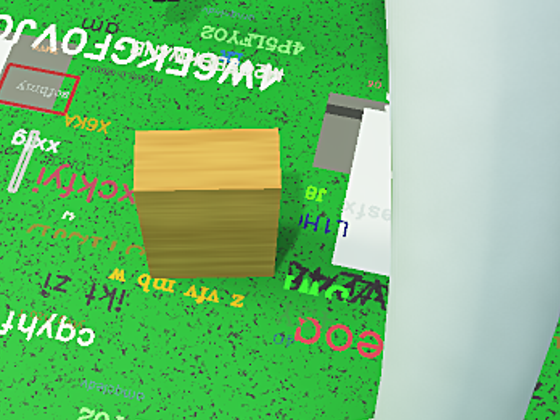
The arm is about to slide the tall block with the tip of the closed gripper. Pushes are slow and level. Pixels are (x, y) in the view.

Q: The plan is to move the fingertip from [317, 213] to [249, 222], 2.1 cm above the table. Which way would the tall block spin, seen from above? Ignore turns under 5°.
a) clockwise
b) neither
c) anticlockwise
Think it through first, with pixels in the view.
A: In the view, it goes mostly left.
The center of mass is at [209, 209]. Projected to the push's height, it's at [210, 232].
The push's line passes through the center of mass.
Pushing left, through the center of mass, slides it with almost no turn.
Answer: b
